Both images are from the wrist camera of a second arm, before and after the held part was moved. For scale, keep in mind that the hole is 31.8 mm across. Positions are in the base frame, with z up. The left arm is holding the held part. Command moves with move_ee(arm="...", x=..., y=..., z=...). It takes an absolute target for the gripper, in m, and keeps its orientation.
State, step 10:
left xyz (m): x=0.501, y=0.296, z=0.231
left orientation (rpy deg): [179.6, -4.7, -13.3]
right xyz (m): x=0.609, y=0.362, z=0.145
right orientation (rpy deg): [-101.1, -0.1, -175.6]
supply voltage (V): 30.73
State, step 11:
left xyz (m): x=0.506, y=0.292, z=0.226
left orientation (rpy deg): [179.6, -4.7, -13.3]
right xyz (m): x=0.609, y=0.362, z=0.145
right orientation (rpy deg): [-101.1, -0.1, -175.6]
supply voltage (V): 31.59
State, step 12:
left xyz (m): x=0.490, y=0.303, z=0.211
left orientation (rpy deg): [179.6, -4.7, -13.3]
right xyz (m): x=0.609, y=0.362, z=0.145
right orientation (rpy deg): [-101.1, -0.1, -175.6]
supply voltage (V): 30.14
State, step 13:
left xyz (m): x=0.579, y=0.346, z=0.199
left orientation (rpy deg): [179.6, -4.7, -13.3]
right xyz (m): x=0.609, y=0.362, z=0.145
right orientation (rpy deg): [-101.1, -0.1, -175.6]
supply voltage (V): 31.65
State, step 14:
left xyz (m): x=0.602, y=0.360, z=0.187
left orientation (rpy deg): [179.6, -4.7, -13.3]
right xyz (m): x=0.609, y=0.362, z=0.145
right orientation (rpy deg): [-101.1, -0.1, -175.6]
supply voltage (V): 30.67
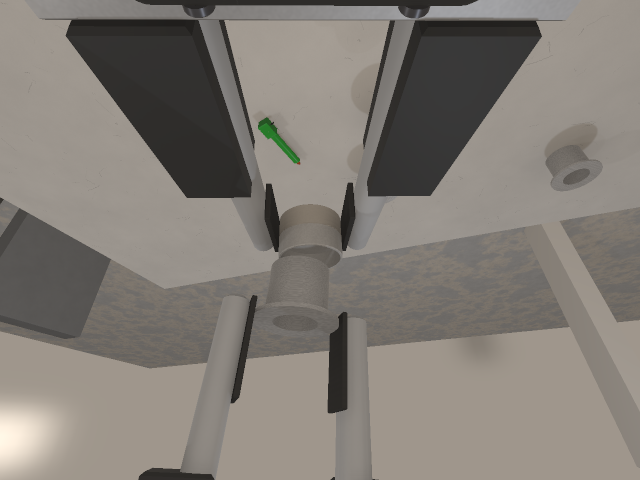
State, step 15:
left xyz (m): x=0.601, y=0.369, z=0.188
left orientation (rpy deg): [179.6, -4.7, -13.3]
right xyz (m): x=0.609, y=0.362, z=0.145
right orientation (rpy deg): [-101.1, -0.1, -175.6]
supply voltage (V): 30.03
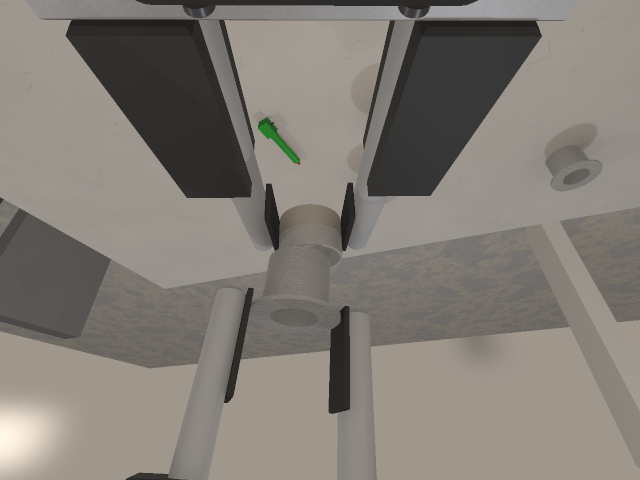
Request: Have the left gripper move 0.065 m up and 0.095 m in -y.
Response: move_ee(arm="left", x=0.601, y=0.274, z=0.253)
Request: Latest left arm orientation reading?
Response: [179.6, -4.7, -13.3]
